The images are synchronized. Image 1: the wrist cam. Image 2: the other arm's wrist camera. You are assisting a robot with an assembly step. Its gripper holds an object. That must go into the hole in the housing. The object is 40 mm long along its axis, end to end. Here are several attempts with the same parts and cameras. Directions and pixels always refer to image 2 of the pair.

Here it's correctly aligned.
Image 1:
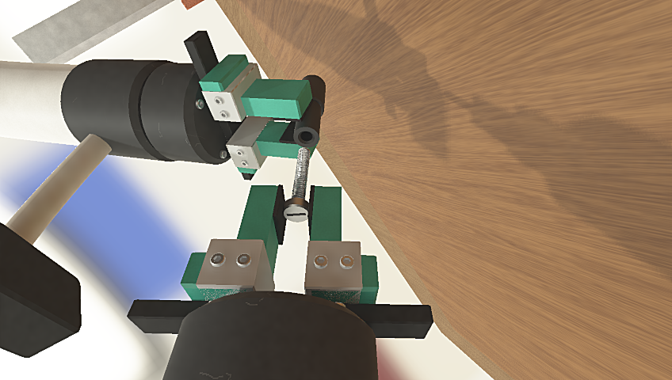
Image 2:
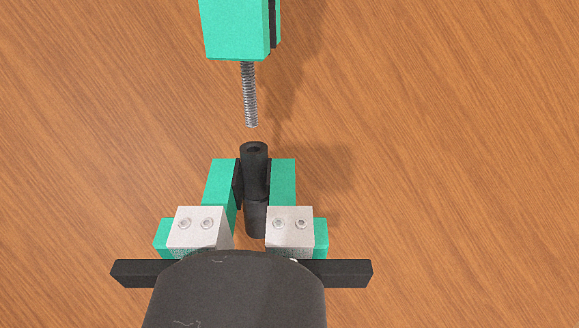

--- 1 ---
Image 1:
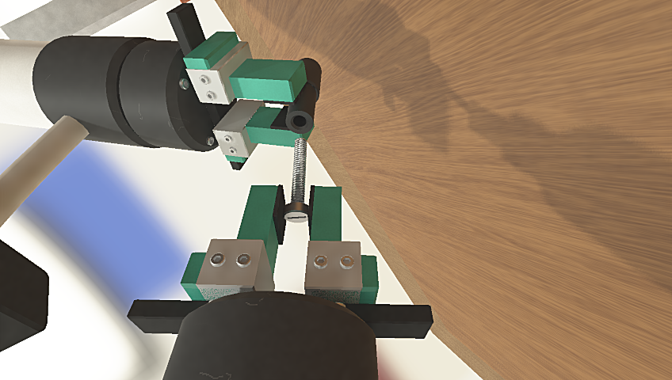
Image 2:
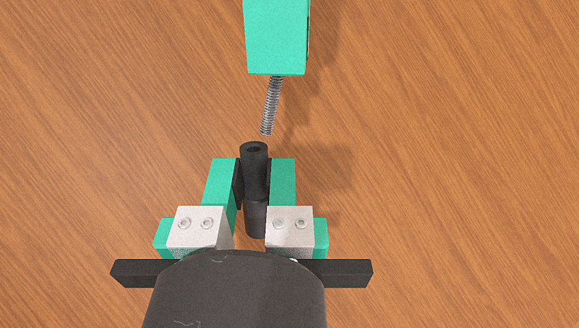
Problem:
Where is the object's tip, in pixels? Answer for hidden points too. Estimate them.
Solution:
(265,133)

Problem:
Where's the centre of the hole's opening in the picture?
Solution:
(253,147)

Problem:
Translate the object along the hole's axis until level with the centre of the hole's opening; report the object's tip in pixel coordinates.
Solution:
(266,147)

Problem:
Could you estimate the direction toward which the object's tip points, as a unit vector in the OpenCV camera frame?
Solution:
[-0.23, 0.83, 0.51]

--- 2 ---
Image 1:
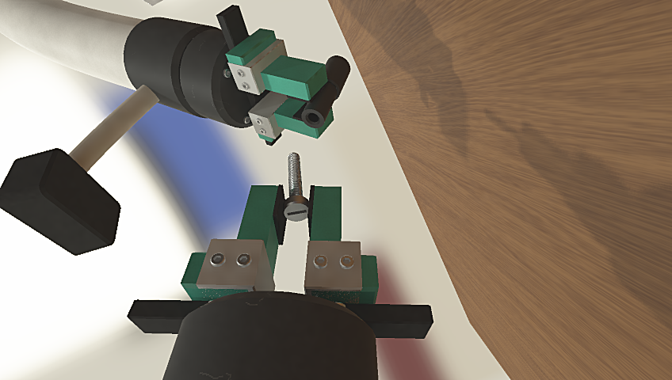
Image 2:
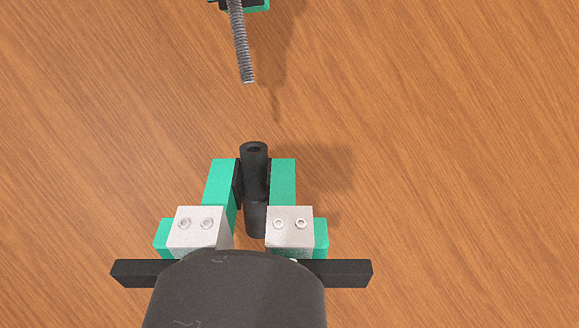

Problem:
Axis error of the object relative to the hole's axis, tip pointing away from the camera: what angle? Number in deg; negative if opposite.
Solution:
-26

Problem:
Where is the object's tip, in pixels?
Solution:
(248,83)

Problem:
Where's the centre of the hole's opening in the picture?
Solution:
(253,147)

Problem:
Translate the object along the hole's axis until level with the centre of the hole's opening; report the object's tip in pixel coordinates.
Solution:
(253,147)

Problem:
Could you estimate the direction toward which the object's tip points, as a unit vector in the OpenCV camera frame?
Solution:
[0.16, 0.98, 0.13]
